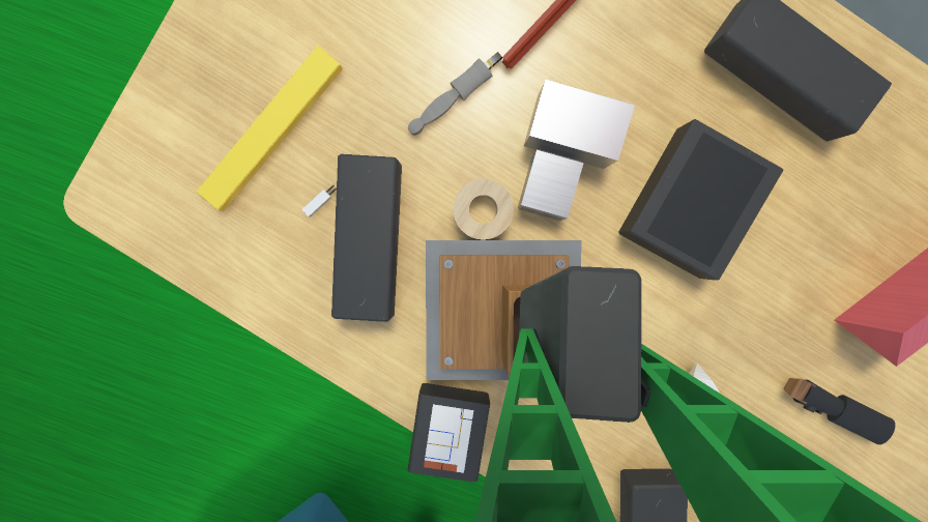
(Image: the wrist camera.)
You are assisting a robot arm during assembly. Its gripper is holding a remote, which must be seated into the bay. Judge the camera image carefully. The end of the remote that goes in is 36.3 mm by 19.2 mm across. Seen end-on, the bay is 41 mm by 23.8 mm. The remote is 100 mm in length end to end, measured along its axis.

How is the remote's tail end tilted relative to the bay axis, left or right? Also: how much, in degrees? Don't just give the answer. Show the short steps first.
Tip at (537, 325)
50 mm back along its center line: (558, 330)
If it were straight, that would be at (565, 353)
The difference has a component of 7.5 px left
At about 2.66 px/mm, that's 7.5 / 2.66 = 2.8 mm
Its tail end leans asin(2.8 / 50) = 3° that way, so its tip points right
Final answer: left, 3°
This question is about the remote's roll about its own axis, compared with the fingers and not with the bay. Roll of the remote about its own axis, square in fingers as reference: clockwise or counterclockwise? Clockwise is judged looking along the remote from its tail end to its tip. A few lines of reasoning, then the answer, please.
Across its tip, its midline runs from (536, 358) to (539, 292)
Square in the fingers, that would run from (538, 358) to (537, 292)
So it's rolled about 3° clockwise
Final answer: clockwise
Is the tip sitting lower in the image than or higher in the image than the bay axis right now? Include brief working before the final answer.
Tip at (537, 325), bay at (535, 334)
Gap along the axis ≈ 7.0 mm
Pushed straight in, it lands at (535, 322)
Its miss has a component of 11.9 px up in the image
Scale that way ≈ 1.85 px/mm
Offset = 11.9 / 1.85 = 6.4 mm
Final answer: higher
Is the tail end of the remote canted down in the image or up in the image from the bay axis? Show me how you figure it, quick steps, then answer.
Tip at (537, 325)
50 mm back along its center line: (558, 330)
If it were straight, that would be at (565, 353)
The difference has a component of 22.1 px up in the image
At about 2.63 px/mm, that's 22.1 / 2.63 = 8.4 mm
Its tail end leans asin(8.4 / 50) = 10° that way, so its tip points down in the image
Final answer: up
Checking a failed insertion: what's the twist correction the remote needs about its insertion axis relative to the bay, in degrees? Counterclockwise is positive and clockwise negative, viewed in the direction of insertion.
3°
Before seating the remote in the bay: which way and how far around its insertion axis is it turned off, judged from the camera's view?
clockwise 3°
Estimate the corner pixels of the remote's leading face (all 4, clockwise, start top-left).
(523, 291), (555, 293), (553, 359), (520, 357)
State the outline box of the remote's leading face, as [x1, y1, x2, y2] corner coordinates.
[520, 291, 555, 359]
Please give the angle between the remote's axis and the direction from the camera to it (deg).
9°
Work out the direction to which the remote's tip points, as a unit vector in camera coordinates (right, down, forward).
[0.06, 0.11, 0.99]
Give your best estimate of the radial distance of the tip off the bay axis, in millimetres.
6.5 mm
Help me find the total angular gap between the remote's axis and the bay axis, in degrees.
10°
